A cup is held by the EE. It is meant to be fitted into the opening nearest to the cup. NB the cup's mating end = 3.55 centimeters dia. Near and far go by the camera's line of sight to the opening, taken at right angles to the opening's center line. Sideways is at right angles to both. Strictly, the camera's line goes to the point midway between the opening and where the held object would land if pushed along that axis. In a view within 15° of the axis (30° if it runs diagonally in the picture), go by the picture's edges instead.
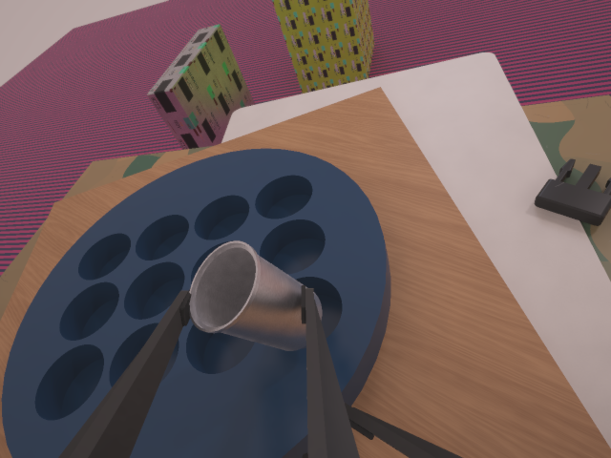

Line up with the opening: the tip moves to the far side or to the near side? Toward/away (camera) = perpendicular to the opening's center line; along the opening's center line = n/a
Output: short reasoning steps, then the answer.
Tip at (295, 318), opening at (303, 310)
Gap along the axis ≈ 12.9 mm
Pushed straight in, it lands at (301, 328)
Its miss has a component of 14.5 px to the near side
Scale that way ≈ 1.47 px/mm
Offset = 14.5 / 1.47 = 9.9 mm
So: Far side

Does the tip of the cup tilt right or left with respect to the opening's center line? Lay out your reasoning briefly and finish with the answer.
Tip at (295, 318)
50 mm back along its center line: (230, 288)
If it were straight, that would be at (261, 267)
The difference has a component of 38.0 px left
At about 2.23 px/mm, that's 38.0 / 2.23 = 17.0 mm
Its top leans asin(17.0 / 50) = 20° that way, so its tip points right
So: Right
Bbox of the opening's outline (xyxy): [265, 276, 342, 348]
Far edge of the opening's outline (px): (286, 283)
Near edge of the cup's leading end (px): (309, 342)
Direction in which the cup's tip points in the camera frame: [0.57, 0.43, 0.70]
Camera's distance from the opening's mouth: 23.0 cm
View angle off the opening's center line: 34°
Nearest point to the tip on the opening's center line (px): (296, 299)
